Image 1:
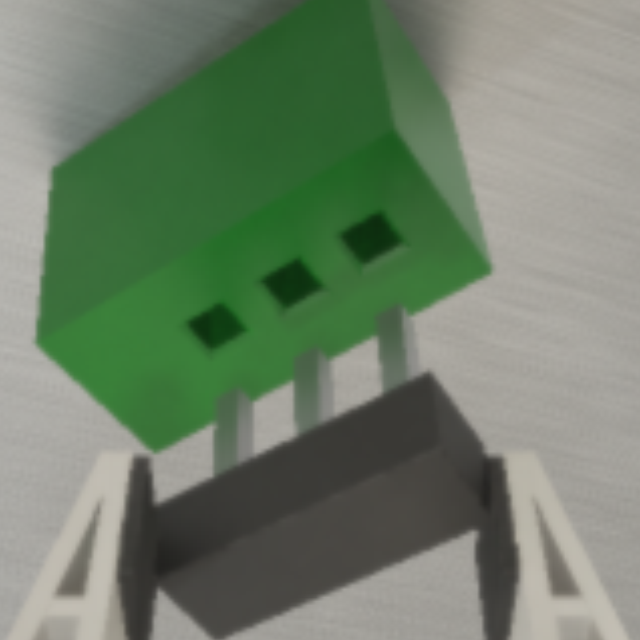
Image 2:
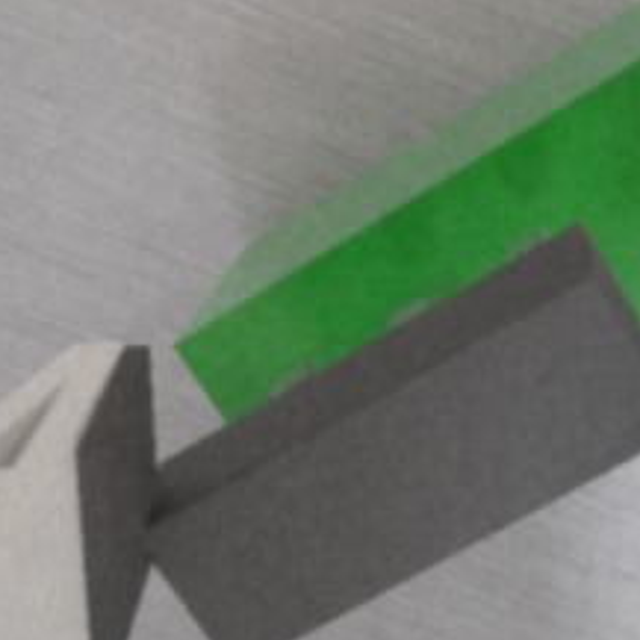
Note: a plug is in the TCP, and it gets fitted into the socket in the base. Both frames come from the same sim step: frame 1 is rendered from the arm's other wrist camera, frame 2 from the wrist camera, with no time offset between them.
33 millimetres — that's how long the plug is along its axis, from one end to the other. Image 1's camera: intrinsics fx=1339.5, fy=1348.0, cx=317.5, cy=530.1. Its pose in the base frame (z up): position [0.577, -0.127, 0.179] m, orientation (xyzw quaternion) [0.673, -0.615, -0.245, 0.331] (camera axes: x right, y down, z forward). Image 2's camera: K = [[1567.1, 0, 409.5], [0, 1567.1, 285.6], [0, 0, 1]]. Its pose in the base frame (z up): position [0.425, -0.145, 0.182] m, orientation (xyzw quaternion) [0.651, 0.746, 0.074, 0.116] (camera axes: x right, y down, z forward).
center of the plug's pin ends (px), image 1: (312, 361)
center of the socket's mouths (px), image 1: (292, 287)
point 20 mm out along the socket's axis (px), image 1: (302, 393)
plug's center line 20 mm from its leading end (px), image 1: (317, 469)
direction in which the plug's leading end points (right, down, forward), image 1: [-0.03, -0.72, 0.70]
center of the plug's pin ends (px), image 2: (417, 322)
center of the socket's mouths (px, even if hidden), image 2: (445, 342)
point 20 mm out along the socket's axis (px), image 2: (431, 413)
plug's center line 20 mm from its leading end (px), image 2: (411, 408)
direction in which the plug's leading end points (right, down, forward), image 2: [0.03, -0.31, 0.95]
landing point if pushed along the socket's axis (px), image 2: (424, 294)
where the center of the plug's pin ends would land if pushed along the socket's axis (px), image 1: (307, 315)

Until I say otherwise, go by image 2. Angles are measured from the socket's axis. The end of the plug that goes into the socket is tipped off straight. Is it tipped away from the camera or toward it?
toward

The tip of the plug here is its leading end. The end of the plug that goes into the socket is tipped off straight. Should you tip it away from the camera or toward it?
away

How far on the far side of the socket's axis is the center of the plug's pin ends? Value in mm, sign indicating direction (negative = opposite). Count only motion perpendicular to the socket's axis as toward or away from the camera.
-4.1

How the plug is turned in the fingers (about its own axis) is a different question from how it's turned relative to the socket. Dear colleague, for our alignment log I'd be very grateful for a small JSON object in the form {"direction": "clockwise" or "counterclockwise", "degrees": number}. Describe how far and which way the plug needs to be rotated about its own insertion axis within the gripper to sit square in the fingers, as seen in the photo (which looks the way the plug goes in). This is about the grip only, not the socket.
{"direction": "clockwise", "degrees": 32}

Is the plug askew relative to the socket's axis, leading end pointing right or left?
left

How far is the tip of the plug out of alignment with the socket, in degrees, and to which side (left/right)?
3 degrees, left

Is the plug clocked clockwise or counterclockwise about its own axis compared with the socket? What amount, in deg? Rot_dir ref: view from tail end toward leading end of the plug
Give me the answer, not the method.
1 deg clockwise

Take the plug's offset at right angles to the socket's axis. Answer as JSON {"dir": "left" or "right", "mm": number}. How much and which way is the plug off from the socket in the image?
{"dir": "left", "mm": 2.9}

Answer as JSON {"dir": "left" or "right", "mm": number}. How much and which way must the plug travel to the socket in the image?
{"dir": "right", "mm": 2.9}

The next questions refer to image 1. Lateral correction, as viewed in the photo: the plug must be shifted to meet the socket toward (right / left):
Left

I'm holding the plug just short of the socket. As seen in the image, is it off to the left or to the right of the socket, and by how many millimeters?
To the right, 1.6 mm

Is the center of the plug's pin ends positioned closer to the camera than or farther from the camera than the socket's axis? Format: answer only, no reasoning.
farther

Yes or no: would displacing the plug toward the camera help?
Yes

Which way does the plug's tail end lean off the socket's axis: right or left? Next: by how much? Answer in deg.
3 deg left

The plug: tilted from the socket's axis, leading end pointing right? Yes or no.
yes
